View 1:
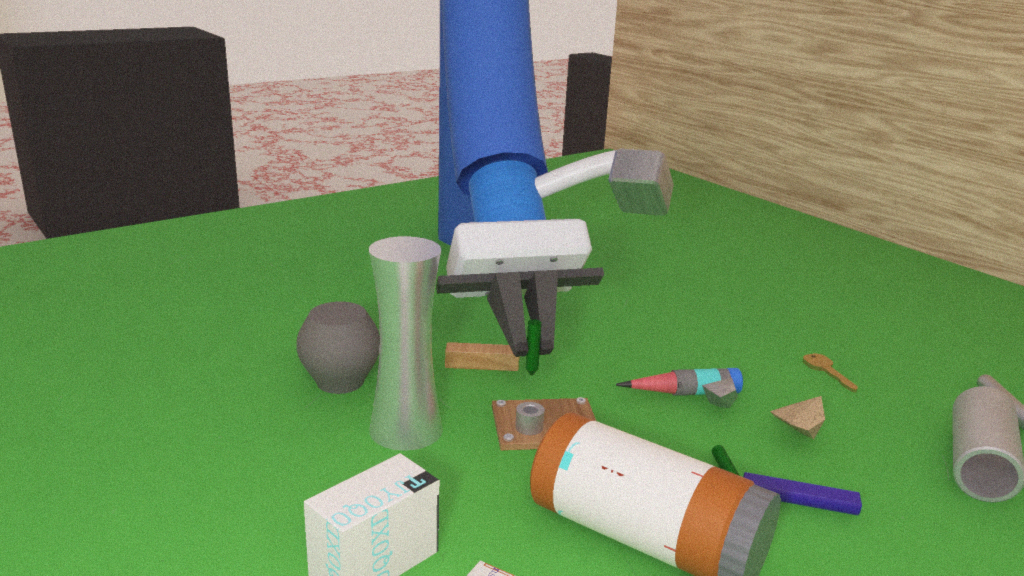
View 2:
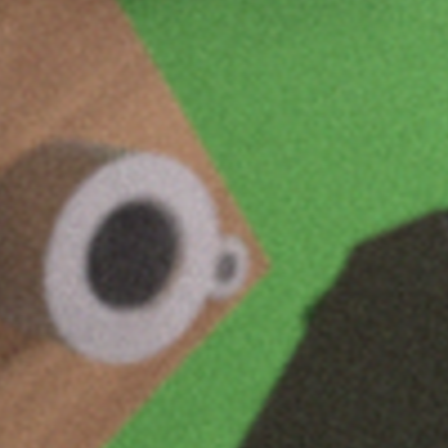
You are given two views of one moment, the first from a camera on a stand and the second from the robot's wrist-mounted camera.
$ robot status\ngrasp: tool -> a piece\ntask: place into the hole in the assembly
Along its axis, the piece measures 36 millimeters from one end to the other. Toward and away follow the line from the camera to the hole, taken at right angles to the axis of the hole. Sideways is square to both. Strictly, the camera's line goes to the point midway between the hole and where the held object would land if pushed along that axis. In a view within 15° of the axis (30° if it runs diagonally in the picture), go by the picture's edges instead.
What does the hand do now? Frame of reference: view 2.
It's lined up and straight, so push it straight in.
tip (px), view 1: (531, 374)
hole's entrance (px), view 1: (530, 409)
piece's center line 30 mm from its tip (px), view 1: (534, 331)
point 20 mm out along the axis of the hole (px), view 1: (532, 381)
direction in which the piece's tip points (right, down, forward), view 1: [-0.05, 0.91, 0.40]
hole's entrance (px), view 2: (136, 257)
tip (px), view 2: (309, 316)
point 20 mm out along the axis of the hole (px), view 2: (274, 299)
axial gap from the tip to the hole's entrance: 2.4 cm
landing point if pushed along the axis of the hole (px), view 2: (137, 263)
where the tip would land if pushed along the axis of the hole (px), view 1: (529, 409)
